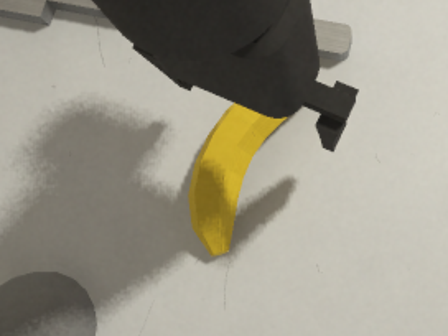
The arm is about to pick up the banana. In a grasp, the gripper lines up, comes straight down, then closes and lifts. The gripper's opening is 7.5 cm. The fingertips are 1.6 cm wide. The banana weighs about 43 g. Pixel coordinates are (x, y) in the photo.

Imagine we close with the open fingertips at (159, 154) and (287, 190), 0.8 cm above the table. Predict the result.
It's held firmly, and lifts cleanly.
